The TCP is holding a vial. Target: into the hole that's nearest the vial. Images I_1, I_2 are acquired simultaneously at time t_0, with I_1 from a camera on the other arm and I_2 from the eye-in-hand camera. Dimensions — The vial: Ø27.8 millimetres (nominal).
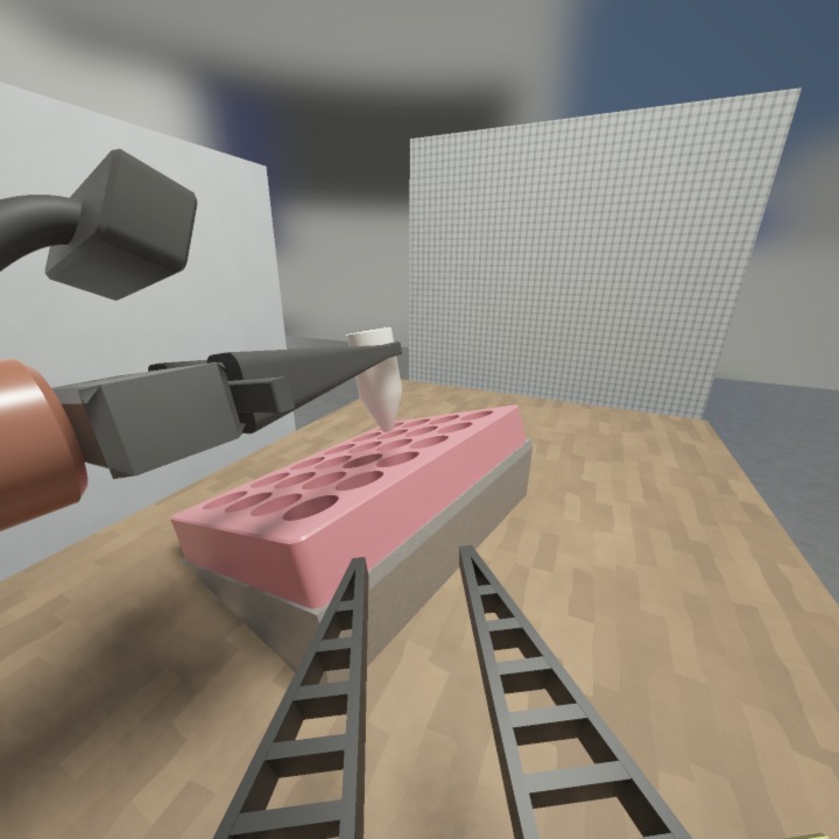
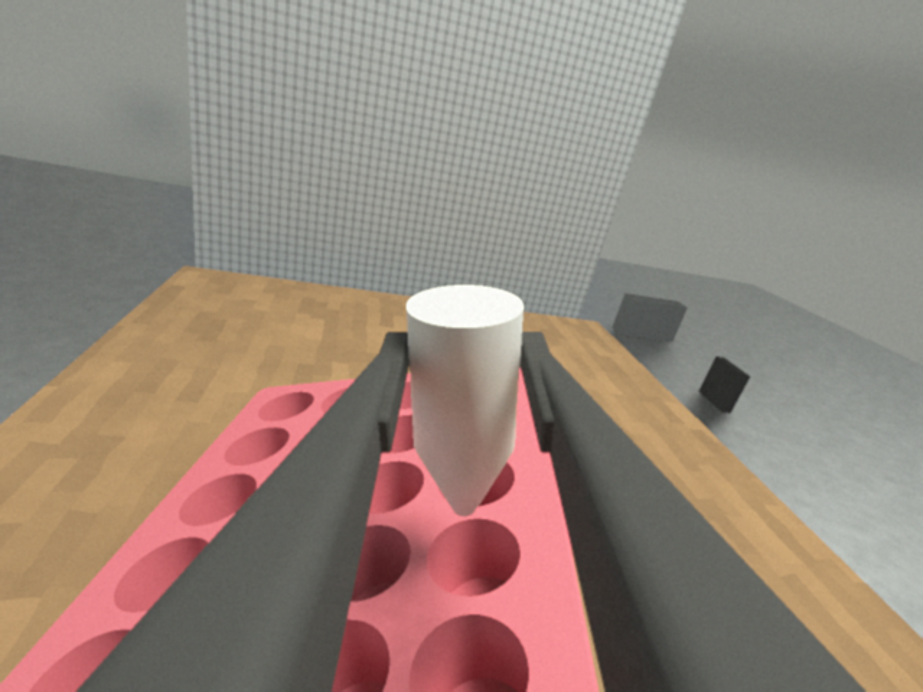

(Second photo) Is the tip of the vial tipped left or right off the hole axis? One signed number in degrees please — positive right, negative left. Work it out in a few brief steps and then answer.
Tip at [464, 507]
50 mm back along its center line: [464, 360]
If it were straight, that would be at [437, 359]
The difference has a component of 26.3 px right
At about 3.92 px/mm, that's 26.3 / 3.92 = 6.7 mm
Its rear end leans asin(6.7 / 50) = 8° that way, so its tip points left
=> -8
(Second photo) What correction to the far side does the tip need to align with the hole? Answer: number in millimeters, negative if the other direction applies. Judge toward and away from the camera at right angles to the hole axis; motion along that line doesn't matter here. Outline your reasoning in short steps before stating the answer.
The second photo: tip at [464, 507], hole at [473, 554]
The first photo: tip at [388, 430], hole at [397, 459]
Let g be the gap along the axis, d the offset away from the second photo's camera, and s the offset to the right in the second photo
s ≈ -0.3 mm
In the second photo it looks 12.9 mm out along the axis: 0.67 g + 0.74 d = 12.9
In the first photo it looks 20.0 mm out along the axis: 0.97 g + 0.19 d - 0.14 s = 20.0
Solving: g = 20.9 mm, d = -1.5 mm
=> 1.5
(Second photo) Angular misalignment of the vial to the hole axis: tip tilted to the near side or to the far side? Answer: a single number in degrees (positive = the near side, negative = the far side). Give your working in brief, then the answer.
If it were straight, the vial would be seen about 47° from end-on
It's seen about 45° from end-on
Its rear end leans 47 - 45 = 2° to the near side, so its tip points to the far side
=> -2
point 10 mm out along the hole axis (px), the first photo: [393, 445]
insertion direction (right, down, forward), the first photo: [0.26, 0.95, 0.15]
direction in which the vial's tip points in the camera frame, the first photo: [0.16, 0.95, 0.26]
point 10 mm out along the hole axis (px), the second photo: [469, 530]
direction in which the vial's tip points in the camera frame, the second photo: [0.00, 0.90, 0.44]
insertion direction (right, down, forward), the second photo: [0.14, 0.90, 0.41]
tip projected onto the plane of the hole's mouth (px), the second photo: [473, 557]
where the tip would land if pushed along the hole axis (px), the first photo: [396, 459]
